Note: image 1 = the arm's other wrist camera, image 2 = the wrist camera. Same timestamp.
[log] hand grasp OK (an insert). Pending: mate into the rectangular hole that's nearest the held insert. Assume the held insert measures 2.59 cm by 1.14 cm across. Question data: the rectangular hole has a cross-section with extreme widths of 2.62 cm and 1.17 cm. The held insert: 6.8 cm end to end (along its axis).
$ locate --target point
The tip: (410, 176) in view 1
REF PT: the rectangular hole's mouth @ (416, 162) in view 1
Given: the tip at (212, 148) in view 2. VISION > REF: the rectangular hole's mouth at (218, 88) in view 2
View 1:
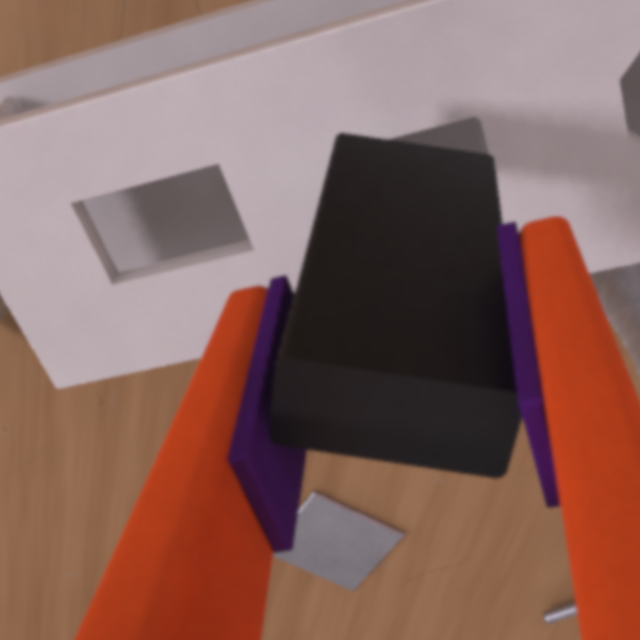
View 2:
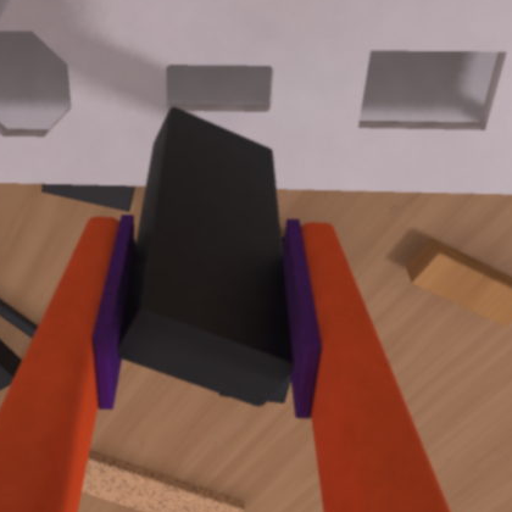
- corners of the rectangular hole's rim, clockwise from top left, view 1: (338, 152), (479, 115), (493, 173), (357, 207)
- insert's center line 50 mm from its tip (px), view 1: (399, 334)
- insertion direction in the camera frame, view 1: [0.08, -0.58, 0.81]
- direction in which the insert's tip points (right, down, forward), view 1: [0.09, -0.52, 0.85]
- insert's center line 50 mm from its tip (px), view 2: (207, 287)
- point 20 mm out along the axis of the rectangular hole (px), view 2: (218, 120)
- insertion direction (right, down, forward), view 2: [0.08, -0.58, 0.81]
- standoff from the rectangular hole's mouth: 19.9 mm
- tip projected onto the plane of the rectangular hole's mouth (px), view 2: (213, 115)
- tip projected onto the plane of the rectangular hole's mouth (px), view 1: (411, 127)
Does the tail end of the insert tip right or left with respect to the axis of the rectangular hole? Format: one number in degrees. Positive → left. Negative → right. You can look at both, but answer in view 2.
0
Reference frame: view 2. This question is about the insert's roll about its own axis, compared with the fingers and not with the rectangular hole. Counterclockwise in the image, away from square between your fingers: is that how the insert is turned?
No
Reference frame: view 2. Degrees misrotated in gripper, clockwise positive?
+24°
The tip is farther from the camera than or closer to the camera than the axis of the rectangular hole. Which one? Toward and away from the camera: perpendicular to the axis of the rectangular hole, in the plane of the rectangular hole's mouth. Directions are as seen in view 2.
farther
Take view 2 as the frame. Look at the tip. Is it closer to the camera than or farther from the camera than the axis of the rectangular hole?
farther
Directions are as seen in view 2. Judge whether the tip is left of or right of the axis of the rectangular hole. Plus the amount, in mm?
left, 1.0 mm
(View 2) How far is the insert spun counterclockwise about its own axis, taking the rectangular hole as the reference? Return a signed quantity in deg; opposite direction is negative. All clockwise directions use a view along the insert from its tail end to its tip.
-24
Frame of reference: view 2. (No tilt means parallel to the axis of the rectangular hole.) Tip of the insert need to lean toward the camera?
No
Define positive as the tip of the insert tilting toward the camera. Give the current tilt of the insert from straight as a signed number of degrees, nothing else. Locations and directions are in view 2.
4
